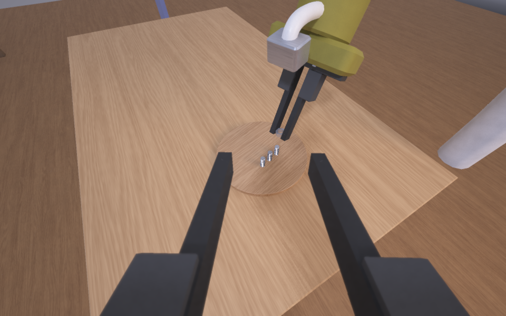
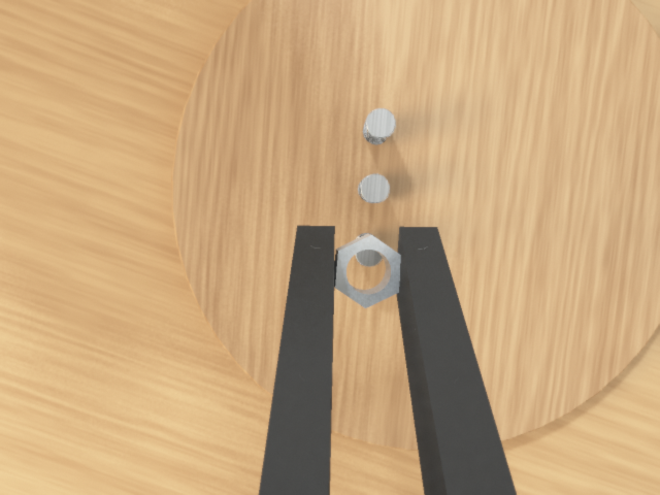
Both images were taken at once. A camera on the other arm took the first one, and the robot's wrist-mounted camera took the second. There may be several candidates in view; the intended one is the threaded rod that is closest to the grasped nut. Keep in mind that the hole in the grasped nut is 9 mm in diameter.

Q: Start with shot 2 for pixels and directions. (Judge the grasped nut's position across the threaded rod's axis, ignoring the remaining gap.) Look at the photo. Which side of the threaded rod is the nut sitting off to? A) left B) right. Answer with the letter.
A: A
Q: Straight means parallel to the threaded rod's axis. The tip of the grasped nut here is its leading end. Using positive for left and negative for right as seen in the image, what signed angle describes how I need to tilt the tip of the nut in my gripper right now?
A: -5°
